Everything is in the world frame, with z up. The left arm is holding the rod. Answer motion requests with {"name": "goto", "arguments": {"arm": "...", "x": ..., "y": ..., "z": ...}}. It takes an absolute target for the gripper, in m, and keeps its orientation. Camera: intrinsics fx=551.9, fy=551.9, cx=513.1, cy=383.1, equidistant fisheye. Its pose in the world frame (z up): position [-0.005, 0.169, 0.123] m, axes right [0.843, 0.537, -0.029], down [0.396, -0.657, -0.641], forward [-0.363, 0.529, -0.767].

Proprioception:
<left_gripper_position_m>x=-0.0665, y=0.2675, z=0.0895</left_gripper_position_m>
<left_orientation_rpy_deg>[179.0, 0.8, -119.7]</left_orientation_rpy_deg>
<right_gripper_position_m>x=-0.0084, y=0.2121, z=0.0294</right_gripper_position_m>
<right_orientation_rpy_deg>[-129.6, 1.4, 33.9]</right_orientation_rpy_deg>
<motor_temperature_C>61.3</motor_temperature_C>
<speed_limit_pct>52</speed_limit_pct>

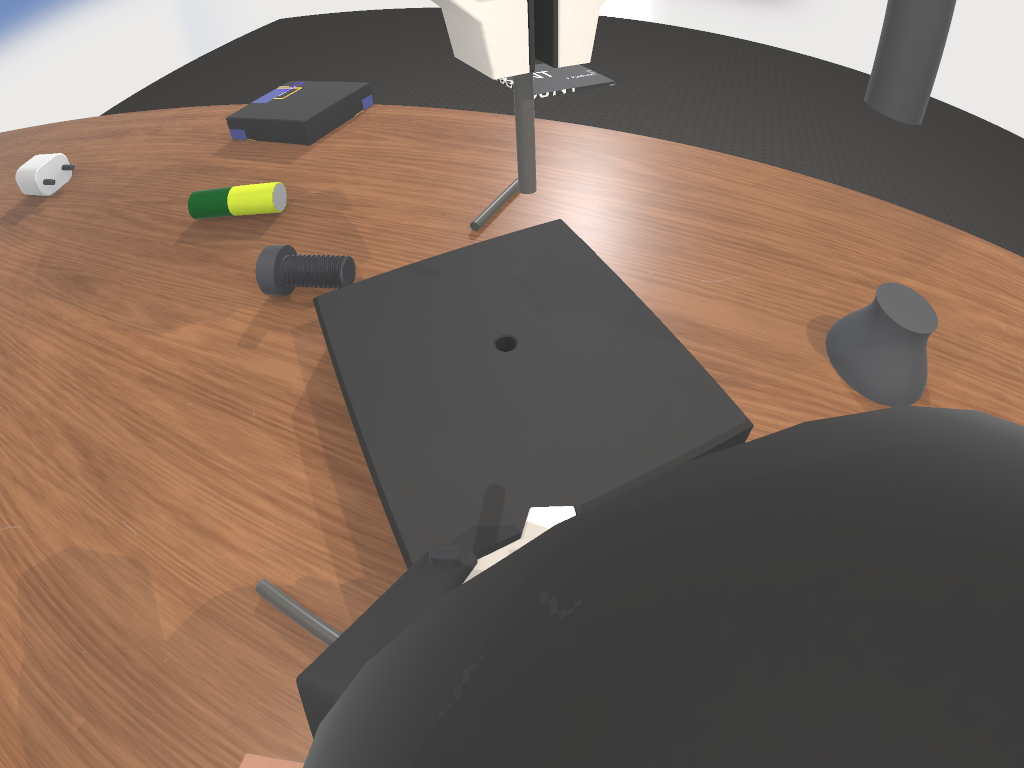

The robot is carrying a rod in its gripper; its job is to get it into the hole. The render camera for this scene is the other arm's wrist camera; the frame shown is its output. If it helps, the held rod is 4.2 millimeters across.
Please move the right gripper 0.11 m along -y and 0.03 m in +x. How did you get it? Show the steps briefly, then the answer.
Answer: Now at x=-0.0084, y=0.2121, z=0.0294
Move by x=0.0300, y=-0.1100, z=0.0000
x: -0.0084 + 0.0300 = 0.0216
y: 0.2121 - 0.1100 = 0.1021
z: 0.0294 + 0.0000 = 0.0294
Final answer: {"name": "goto", "arguments": {"arm": "right", "x": 0.0216, "y": 0.1021, "z": 0.0294}}
